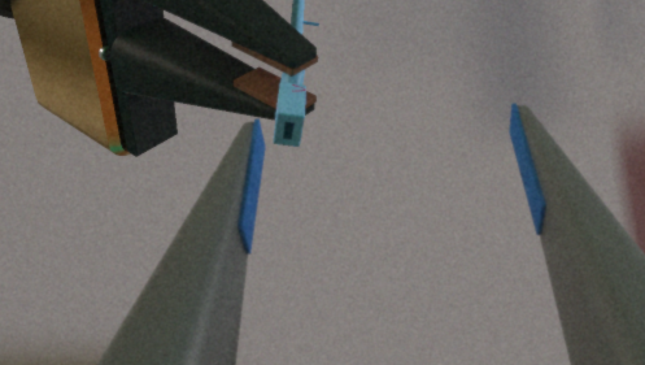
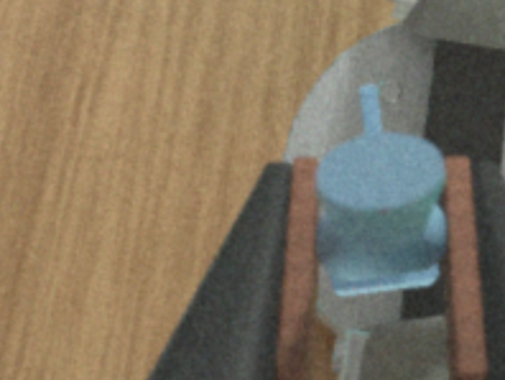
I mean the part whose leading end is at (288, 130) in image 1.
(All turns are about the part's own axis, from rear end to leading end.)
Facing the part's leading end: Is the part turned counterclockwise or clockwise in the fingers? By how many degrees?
6.7 deg clockwise

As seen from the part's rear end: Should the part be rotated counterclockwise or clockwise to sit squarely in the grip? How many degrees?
6.7 deg clockwise

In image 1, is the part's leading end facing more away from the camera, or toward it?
Toward

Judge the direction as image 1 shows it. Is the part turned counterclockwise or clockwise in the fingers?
Clockwise
